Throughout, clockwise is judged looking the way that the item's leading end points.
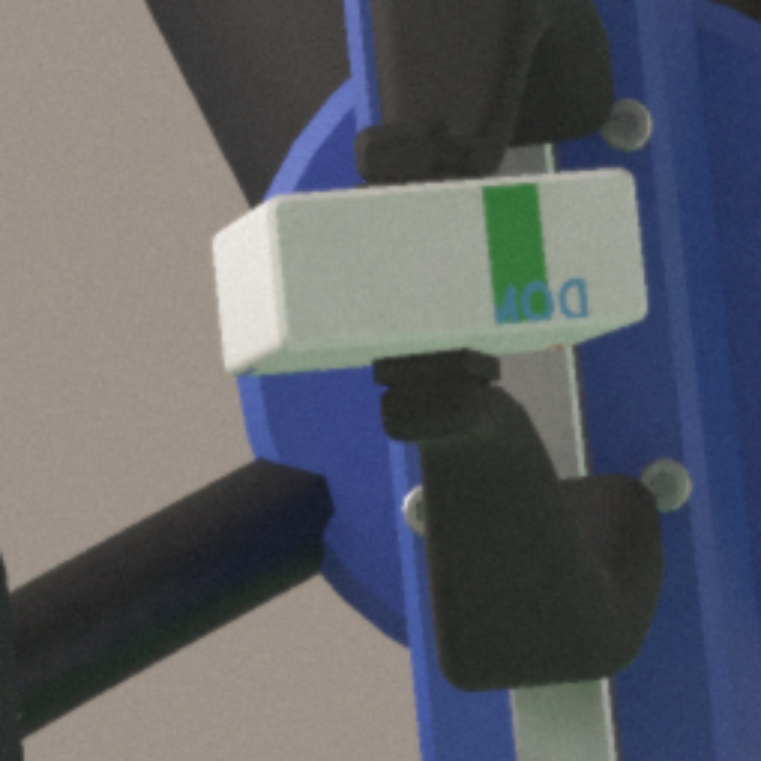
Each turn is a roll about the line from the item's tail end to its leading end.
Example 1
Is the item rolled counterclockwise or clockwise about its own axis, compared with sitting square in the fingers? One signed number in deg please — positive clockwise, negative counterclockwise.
0
